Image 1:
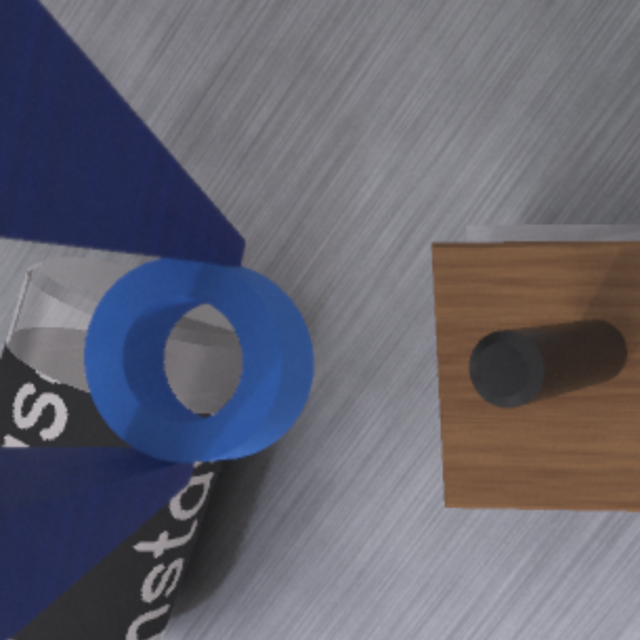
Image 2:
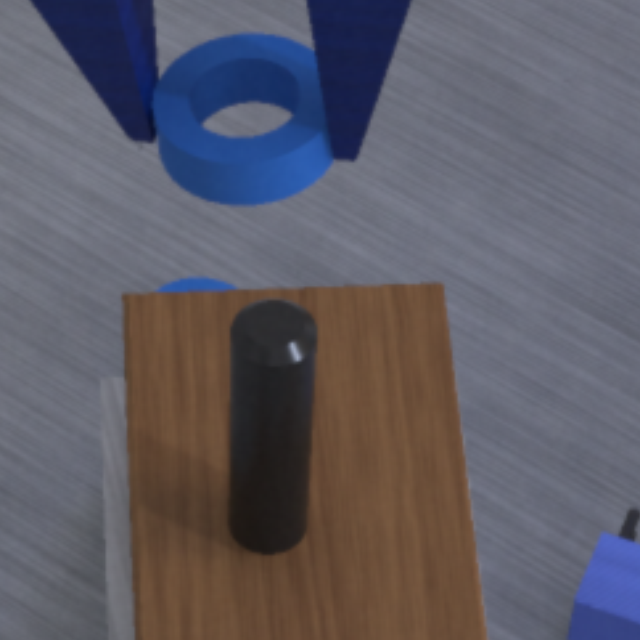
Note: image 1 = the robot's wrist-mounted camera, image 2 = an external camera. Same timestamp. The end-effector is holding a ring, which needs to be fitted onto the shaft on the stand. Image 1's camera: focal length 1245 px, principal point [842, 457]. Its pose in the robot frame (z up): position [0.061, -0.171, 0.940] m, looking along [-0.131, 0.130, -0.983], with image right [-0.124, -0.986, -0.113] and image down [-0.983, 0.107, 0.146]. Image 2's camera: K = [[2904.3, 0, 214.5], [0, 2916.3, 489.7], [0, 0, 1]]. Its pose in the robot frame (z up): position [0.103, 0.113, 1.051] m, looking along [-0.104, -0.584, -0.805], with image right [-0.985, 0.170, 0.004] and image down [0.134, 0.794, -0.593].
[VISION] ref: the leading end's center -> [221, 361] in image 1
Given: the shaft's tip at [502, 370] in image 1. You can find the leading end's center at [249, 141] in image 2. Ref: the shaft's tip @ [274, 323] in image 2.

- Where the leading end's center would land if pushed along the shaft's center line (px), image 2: [244, 399]
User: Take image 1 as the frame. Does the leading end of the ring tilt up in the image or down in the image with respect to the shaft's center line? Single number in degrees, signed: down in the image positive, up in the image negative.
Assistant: 5
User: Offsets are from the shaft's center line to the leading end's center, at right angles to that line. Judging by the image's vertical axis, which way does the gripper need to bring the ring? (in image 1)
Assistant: Down
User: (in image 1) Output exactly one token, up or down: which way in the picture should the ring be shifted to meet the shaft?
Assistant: down
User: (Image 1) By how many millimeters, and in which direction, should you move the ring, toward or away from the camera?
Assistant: 10.6 mm toward the camera
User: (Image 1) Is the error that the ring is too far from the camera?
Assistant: Yes
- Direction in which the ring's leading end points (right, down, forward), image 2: [0.09, 0.62, 0.78]
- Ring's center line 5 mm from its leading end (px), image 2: [245, 107]
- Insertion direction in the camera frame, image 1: [0.11, -0.15, 0.98]
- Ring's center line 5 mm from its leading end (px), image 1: [191, 360]
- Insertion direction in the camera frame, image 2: [0.00, 0.59, 0.81]
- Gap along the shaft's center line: 44.0 mm
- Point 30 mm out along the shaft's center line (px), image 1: [397, 391]
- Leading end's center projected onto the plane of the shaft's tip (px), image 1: [419, 338]
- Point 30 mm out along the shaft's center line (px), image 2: [279, 152]
